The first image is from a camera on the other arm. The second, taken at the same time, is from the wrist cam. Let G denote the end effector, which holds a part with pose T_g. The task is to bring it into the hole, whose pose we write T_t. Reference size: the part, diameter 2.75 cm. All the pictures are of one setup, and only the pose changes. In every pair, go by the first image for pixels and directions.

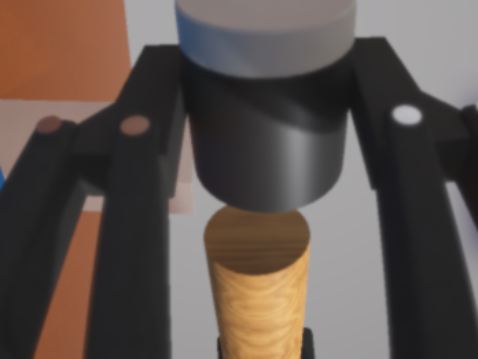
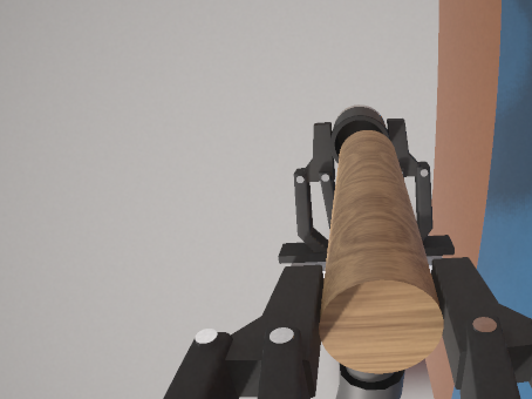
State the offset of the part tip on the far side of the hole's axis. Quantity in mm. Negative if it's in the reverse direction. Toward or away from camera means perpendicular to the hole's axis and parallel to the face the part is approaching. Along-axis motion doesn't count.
-0.1
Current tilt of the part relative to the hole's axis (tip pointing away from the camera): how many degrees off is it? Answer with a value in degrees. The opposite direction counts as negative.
2
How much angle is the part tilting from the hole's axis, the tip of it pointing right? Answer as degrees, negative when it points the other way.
0
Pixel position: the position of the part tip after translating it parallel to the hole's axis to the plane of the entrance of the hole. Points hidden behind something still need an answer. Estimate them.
[253, 160]

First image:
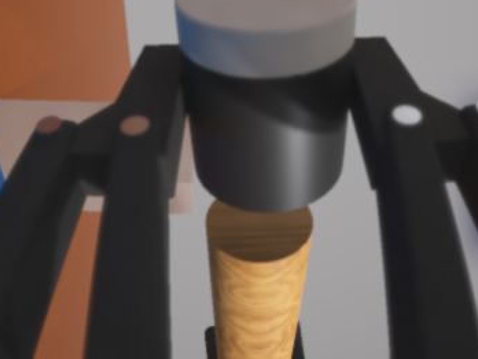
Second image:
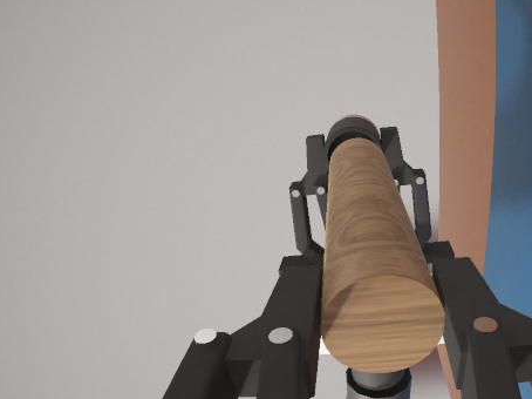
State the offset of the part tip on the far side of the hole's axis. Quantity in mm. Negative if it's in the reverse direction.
1.5
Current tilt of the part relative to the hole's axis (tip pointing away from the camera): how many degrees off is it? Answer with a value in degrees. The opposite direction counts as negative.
0
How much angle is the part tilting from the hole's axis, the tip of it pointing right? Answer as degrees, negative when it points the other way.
2
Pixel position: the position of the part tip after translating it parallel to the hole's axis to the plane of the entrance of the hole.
[257, 155]
